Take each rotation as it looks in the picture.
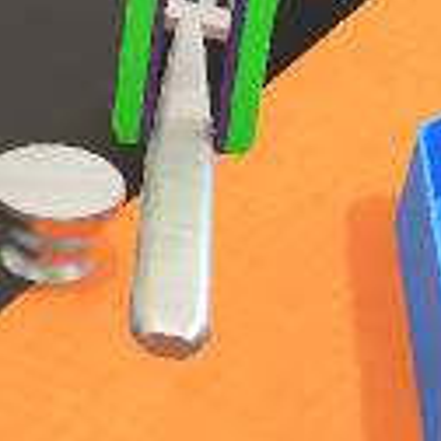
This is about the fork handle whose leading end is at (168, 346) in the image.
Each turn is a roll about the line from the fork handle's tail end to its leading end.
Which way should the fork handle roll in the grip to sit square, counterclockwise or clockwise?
Counterclockwise
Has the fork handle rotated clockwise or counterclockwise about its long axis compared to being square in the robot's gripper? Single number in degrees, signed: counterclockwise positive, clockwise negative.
-5
